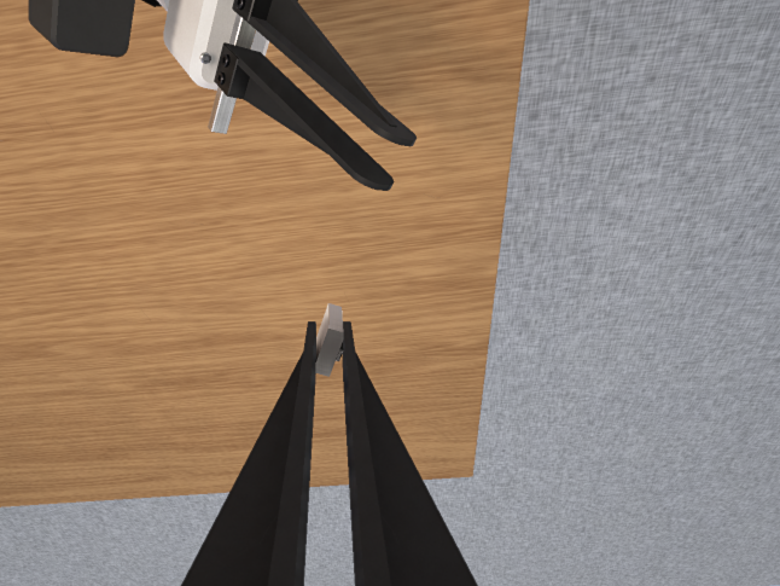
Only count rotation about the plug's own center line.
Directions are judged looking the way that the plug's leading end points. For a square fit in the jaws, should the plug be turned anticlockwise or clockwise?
Anticlockwise
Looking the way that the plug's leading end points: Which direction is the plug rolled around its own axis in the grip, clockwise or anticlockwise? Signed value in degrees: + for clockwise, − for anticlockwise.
18
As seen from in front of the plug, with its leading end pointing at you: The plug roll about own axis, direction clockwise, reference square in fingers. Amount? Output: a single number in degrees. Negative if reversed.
-18
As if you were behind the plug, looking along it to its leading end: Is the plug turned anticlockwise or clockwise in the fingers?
Clockwise
